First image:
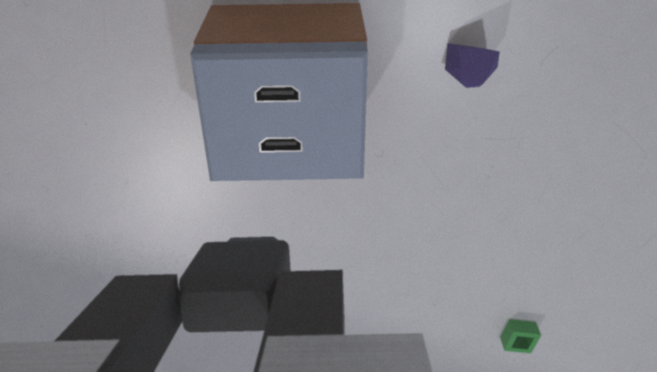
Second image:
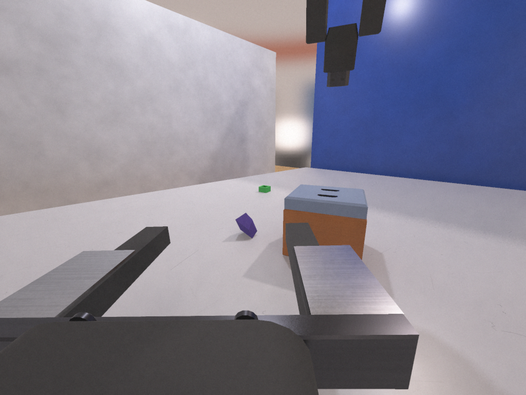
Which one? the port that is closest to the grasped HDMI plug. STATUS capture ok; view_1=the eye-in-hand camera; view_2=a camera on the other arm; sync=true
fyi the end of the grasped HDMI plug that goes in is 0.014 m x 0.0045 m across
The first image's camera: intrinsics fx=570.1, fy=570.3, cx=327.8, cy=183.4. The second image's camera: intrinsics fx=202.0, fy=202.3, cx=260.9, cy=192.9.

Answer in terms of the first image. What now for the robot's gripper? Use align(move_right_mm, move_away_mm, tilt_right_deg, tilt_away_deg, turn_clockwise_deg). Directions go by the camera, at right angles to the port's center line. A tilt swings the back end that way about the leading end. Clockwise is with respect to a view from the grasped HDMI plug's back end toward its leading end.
align(1.1, -0.2, 6, 20, 2)
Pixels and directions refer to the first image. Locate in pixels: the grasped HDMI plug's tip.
(253, 245)
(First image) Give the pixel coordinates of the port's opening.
(277, 93)
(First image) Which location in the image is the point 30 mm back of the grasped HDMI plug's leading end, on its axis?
(227, 305)
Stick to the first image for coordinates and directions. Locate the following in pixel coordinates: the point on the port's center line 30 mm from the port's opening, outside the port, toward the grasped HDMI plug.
(271, 138)
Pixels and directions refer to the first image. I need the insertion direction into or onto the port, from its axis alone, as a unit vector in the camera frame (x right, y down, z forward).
[-0.02, -0.57, 0.82]
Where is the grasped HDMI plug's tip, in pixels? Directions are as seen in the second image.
(337, 86)
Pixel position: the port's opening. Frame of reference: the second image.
(327, 195)
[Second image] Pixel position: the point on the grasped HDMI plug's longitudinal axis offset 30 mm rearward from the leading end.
(342, 30)
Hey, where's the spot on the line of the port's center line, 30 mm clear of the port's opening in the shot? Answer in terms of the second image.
(330, 157)
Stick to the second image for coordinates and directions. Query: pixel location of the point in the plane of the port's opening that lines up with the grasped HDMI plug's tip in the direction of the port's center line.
(328, 196)
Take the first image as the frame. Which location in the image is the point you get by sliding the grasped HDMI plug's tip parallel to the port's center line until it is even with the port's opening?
(273, 94)
